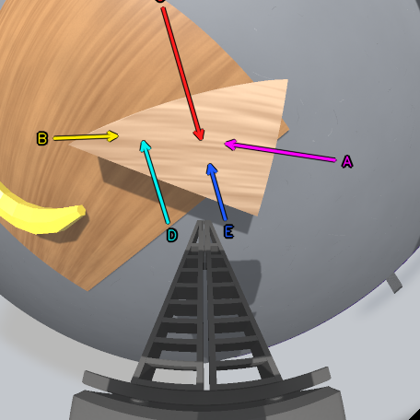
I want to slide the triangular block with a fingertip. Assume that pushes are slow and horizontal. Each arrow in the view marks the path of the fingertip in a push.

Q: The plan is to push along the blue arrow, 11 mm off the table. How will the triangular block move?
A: It slides, and turns counterclockwise by about 15° (seen from above).
